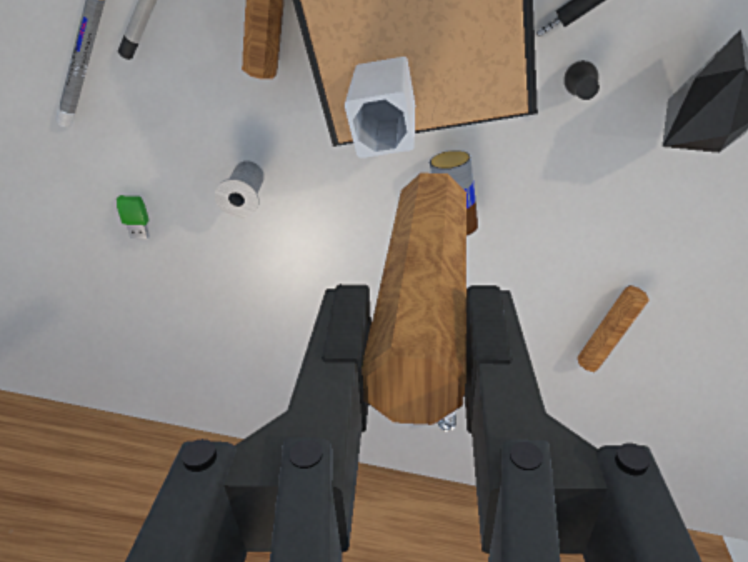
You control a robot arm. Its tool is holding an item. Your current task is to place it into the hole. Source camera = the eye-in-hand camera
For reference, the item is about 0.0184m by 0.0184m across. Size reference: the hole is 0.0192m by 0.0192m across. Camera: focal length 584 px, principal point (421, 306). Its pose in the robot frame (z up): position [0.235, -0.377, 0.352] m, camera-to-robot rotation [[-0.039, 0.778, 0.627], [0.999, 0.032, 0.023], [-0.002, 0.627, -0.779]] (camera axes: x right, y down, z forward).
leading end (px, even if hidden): (433, 202)
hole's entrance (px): (380, 126)
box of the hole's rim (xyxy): [353, 99, 406, 151]
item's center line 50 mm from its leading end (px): (422, 303)
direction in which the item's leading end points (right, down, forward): [0.06, -0.58, 0.81]
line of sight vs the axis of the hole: 22.0 deg
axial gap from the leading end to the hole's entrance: 64 mm
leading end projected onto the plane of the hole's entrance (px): (431, 118)
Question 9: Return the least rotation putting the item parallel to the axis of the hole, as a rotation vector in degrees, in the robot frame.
[-4, 3, 0]
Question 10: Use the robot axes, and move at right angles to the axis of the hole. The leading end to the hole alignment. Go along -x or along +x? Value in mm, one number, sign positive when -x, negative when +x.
-4
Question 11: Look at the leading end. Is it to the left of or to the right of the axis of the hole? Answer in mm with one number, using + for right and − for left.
19
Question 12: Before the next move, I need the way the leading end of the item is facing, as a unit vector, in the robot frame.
[0.05, 0.06, -1.00]
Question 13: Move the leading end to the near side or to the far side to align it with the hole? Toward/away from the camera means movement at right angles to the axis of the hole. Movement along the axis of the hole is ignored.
far side
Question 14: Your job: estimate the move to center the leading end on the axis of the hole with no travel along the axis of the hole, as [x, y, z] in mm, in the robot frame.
[3.9, -18.9, 0.0]
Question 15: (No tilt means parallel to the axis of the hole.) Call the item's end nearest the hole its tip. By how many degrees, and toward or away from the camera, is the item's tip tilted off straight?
2.9 degrees, away from the camera.
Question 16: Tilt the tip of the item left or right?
Left
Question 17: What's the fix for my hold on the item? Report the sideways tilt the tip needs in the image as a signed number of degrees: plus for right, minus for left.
-3.8°
